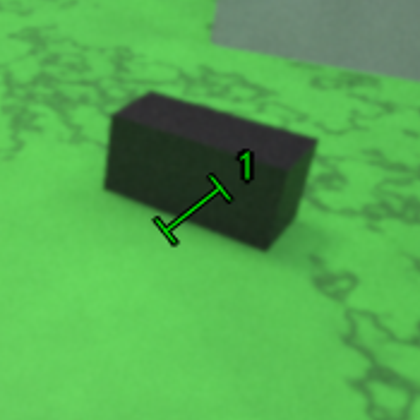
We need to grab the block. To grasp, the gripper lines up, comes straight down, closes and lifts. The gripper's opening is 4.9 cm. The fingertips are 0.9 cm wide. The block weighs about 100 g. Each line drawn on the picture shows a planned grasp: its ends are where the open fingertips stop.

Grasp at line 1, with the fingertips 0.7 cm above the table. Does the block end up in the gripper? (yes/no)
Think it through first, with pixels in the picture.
Open fingertips: (165, 231) and (220, 187)
Way in: a finger hits the block at (227, 116).
Answer: no
